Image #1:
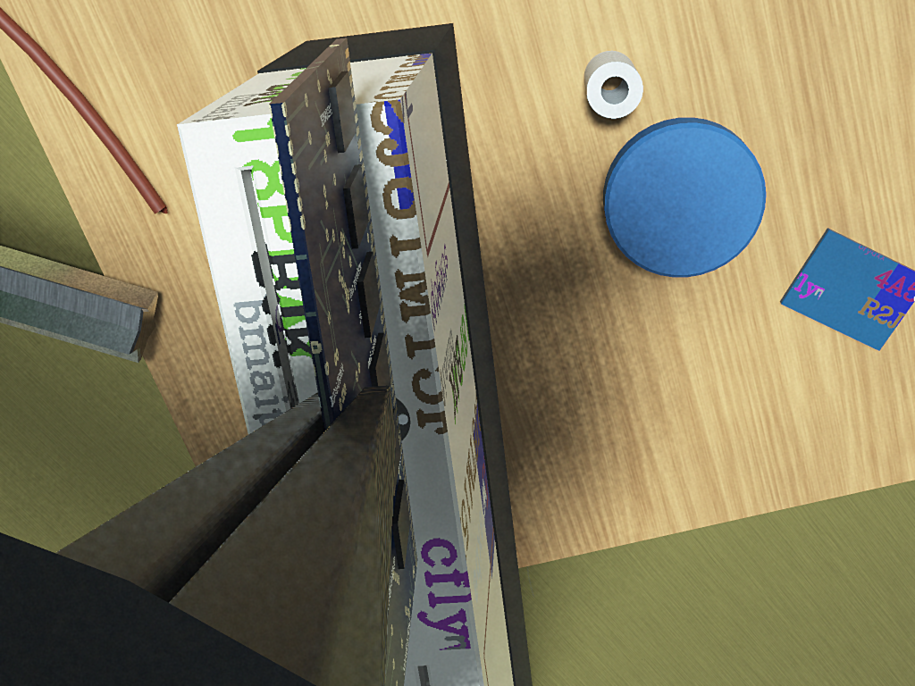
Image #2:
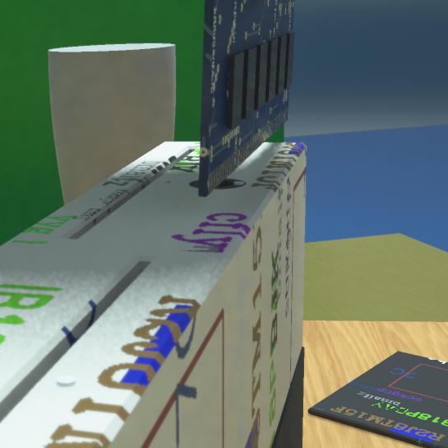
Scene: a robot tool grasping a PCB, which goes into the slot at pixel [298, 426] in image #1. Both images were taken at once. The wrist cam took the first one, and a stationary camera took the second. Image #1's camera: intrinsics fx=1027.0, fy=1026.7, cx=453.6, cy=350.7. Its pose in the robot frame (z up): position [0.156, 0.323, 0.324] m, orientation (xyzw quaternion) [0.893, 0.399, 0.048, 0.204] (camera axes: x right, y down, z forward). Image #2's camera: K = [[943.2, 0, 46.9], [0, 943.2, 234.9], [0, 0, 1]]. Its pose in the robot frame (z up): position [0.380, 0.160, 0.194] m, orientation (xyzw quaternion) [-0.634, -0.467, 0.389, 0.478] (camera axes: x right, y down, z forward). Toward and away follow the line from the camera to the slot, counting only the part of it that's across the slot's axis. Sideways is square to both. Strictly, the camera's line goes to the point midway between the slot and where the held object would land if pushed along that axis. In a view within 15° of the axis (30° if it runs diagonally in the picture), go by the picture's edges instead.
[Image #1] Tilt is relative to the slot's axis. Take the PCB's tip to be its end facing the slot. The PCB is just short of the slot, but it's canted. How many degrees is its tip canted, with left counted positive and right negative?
+2°

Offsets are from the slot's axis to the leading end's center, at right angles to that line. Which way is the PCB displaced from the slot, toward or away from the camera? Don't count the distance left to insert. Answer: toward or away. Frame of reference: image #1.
toward

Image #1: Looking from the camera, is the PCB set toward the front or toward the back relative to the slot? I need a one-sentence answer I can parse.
It is set toward the front.

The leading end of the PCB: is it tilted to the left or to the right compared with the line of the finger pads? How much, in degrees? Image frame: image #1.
left, 2°

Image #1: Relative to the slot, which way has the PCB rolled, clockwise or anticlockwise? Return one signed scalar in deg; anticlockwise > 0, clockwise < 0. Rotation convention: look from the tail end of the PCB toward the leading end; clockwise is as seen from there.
-2

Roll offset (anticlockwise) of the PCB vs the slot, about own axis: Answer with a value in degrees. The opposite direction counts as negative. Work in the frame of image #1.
-2
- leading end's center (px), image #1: (381, 327)
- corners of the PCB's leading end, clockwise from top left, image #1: (339, 55), (349, 54), (416, 548), (407, 548)
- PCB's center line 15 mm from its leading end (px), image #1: (372, 363)
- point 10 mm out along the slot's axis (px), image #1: (286, 453)
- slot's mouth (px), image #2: (144, 182)
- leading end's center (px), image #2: (252, 150)
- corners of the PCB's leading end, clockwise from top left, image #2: (201, 193), (280, 121), (286, 122), (210, 194)
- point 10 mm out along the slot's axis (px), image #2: (143, 135)
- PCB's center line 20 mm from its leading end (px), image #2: (256, 60)
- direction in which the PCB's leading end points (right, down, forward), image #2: [0.01, 0.96, 0.26]
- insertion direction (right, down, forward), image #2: [0.05, 0.97, 0.24]
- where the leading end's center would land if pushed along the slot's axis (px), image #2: (251, 167)
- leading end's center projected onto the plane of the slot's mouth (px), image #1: (384, 319)
